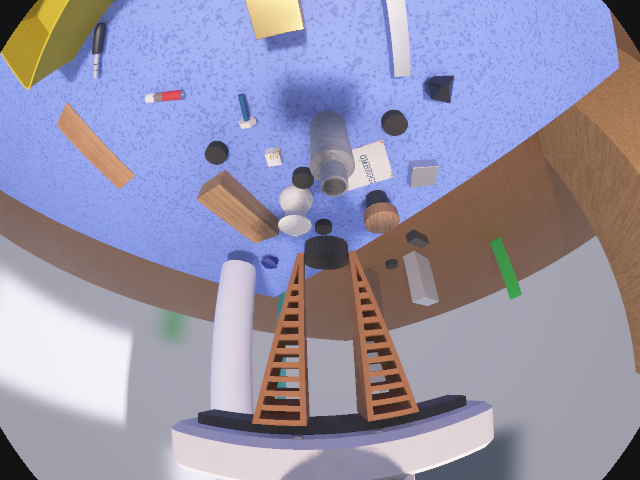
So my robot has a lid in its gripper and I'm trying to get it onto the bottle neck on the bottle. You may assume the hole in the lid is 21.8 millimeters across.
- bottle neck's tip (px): (334, 187)
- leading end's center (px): (326, 244)
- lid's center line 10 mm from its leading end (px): (325, 260)
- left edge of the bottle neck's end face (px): (321, 188)
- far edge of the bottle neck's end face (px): (335, 196)
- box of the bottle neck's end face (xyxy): [321, 177, 348, 196]
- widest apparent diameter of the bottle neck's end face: 27 px
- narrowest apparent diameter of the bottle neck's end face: 20 px
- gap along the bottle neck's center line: 47.8 mm
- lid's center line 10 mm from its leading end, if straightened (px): (326, 259)
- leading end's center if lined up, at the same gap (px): (340, 242)
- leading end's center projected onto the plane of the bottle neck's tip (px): (323, 190)
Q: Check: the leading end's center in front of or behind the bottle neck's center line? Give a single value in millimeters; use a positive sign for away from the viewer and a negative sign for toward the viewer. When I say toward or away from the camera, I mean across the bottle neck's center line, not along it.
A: +2.0
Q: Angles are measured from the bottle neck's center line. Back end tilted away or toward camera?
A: away
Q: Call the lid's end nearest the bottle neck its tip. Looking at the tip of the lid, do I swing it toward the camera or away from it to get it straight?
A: Away
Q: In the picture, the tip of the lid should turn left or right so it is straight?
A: left
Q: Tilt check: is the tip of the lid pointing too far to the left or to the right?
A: right
